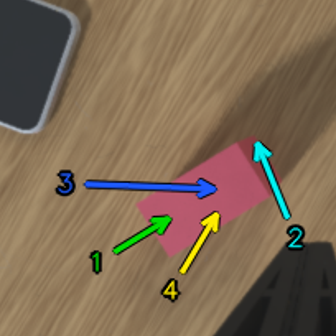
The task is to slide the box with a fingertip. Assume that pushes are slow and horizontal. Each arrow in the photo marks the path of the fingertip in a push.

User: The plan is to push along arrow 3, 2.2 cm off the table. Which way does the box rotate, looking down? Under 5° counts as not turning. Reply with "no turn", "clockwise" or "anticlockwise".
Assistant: anticlockwise
